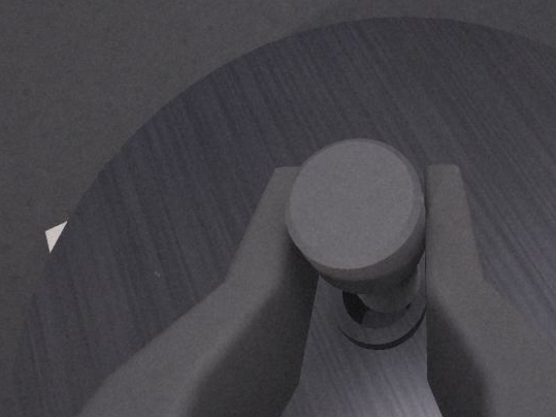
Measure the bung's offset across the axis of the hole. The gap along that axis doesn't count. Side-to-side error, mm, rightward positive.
2.4 mm
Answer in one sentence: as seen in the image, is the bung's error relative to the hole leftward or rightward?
Its error is rightward.
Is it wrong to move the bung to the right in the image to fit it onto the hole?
Yes
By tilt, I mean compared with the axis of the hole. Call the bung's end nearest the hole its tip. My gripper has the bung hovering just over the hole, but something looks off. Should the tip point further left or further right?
Further left.
